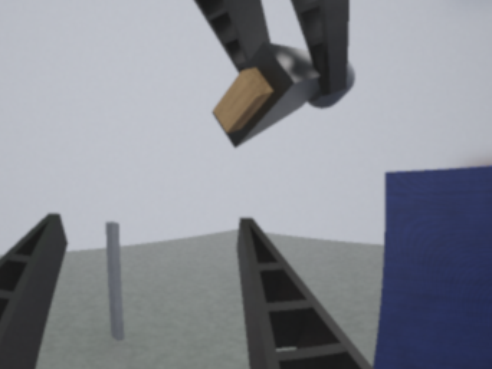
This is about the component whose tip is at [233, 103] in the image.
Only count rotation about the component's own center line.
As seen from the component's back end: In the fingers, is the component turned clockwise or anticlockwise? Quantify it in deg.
Clockwise, 28°
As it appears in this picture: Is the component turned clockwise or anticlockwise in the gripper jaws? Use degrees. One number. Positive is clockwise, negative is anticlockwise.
-28
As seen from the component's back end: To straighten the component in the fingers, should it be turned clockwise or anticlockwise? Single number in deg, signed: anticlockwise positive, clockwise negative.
28
